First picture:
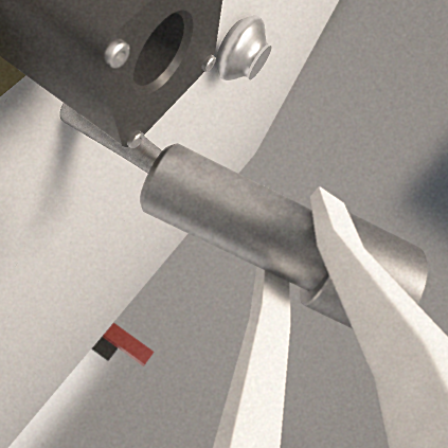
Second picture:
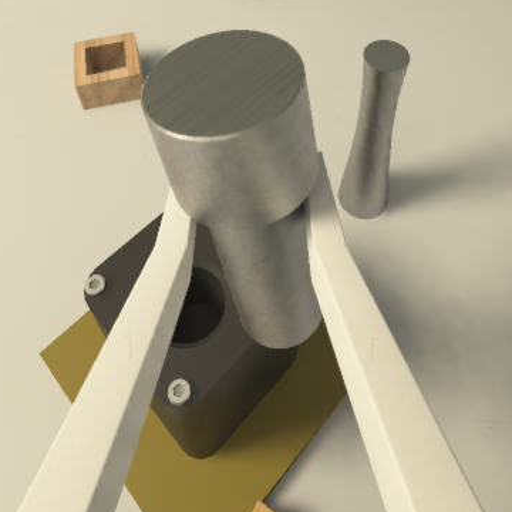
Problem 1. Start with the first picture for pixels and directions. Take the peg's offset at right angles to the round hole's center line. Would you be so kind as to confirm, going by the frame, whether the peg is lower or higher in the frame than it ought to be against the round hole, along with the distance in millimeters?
Lower, 31.7 mm
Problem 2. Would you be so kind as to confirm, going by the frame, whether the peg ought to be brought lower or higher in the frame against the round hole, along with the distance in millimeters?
Higher, 31.7 mm
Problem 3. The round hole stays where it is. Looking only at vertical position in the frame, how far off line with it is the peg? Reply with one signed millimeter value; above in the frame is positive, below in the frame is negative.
-31.7 mm
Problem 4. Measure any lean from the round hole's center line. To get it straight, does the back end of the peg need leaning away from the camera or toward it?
Toward the camera
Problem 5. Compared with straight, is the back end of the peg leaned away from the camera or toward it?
Away from the camera
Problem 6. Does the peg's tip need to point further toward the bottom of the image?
No
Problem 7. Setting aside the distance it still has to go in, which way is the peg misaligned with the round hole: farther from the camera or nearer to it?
Farther
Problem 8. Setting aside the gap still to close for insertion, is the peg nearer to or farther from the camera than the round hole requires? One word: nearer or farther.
farther
